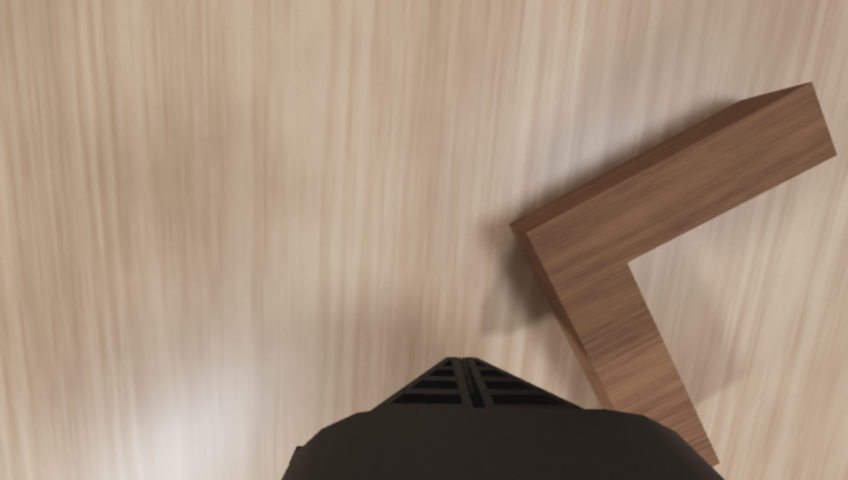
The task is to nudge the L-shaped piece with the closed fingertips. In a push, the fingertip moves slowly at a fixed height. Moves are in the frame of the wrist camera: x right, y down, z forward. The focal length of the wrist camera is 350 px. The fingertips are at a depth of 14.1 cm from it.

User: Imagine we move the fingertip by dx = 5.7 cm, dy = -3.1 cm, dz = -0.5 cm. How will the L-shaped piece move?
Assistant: It slides along with almost no turn.

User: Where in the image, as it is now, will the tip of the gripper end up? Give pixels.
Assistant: (609, 298)

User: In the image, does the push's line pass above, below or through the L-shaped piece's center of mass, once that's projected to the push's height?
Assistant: Through it

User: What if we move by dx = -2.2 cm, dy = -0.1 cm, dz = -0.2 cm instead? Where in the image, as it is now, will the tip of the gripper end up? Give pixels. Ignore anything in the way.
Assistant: (405, 371)
